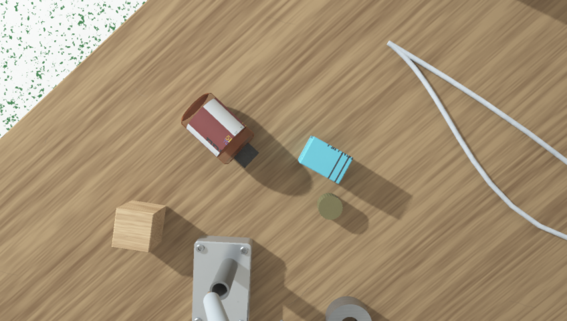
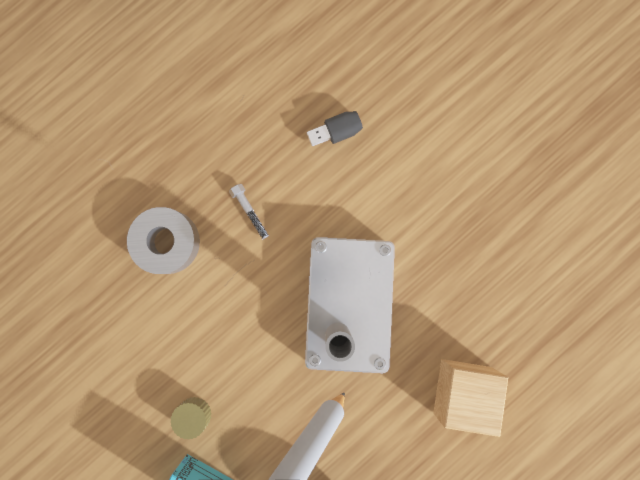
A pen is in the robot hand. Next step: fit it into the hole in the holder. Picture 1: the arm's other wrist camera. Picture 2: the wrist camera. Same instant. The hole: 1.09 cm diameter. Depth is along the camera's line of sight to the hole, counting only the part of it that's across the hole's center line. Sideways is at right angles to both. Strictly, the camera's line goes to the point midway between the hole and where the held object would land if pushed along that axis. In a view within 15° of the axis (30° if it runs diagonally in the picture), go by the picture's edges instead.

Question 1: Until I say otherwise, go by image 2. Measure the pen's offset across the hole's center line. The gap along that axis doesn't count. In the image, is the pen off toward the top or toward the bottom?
Bottom
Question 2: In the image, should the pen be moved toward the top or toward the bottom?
Top
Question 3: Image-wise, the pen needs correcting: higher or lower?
Higher
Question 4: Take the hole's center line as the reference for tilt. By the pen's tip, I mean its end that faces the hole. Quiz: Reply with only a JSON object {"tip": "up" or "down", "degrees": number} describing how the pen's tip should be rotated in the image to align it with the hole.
{"tip": "down", "degrees": 10}
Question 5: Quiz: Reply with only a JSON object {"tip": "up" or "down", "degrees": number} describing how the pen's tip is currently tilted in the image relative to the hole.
{"tip": "up", "degrees": 10}
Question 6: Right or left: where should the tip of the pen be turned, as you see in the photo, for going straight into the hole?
left
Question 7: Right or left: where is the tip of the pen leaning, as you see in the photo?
right
